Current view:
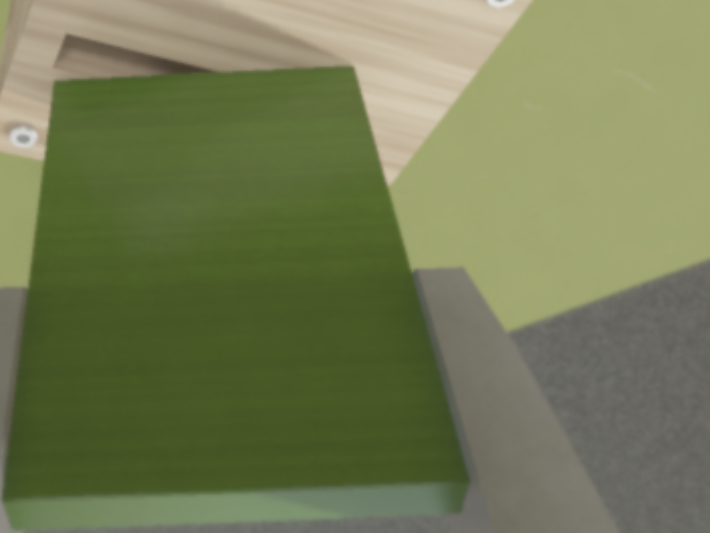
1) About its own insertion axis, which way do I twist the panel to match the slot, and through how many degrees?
Clockwise, through 23 degrees.
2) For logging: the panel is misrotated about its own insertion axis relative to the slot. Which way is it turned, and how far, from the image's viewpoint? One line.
counterclockwise 23 degrees
